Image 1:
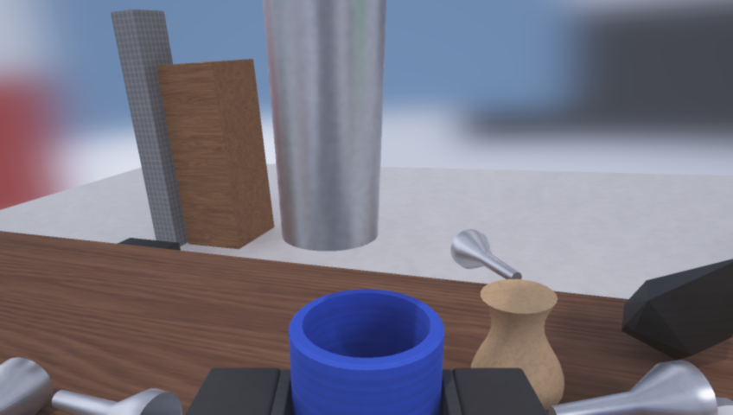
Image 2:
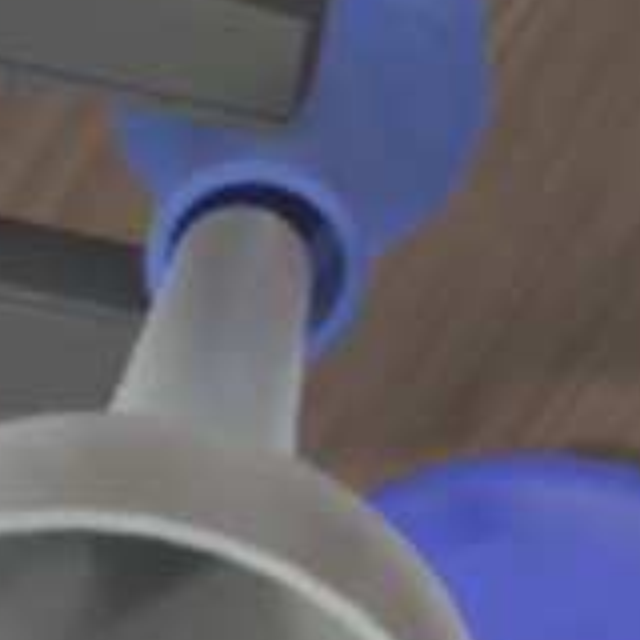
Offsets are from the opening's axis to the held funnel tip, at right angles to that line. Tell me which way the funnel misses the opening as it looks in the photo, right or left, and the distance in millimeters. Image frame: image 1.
Left, 3.9 millimeters
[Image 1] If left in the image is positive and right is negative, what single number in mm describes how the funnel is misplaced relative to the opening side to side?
+3.9 mm
